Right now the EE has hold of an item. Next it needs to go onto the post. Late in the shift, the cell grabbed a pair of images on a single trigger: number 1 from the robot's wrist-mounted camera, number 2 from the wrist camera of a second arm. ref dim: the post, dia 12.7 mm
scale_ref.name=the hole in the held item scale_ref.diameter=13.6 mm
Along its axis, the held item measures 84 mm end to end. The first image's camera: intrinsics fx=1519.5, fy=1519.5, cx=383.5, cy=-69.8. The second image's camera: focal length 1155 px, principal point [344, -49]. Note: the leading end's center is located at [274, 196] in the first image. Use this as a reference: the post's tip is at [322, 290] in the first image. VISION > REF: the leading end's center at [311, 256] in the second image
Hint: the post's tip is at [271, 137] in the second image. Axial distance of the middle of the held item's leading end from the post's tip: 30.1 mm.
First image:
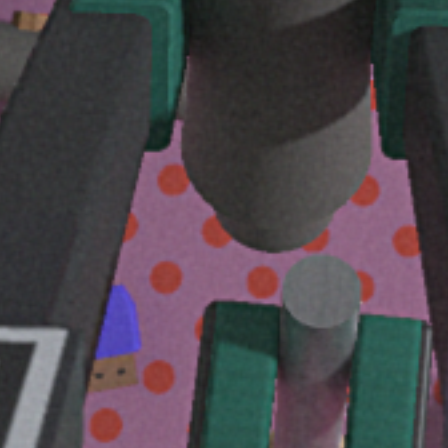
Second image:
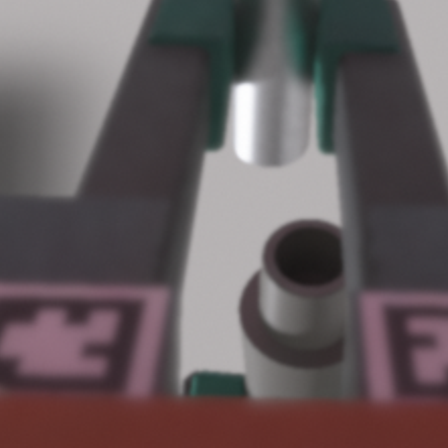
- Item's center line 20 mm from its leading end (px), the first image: [277, 125]
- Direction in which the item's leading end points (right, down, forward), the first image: [-0.08, 0.61, 0.79]
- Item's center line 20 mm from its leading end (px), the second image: [305, 322]
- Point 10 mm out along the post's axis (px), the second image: [269, 177]
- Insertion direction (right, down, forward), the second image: [0.07, -0.77, -0.63]
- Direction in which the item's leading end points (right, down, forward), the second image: [0.07, -0.80, -0.60]
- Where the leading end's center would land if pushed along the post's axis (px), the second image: [319, 145]
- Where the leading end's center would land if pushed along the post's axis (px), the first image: [270, 293]
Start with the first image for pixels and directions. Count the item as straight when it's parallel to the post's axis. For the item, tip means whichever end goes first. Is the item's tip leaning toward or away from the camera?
It's leaning away from the camera.
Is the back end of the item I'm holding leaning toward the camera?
Yes.
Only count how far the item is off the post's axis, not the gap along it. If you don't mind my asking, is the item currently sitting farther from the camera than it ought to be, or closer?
closer
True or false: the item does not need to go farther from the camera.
False
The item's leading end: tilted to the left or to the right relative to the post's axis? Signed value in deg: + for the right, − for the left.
0
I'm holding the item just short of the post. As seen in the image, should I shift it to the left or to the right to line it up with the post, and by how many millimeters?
To the right, 8.1 mm
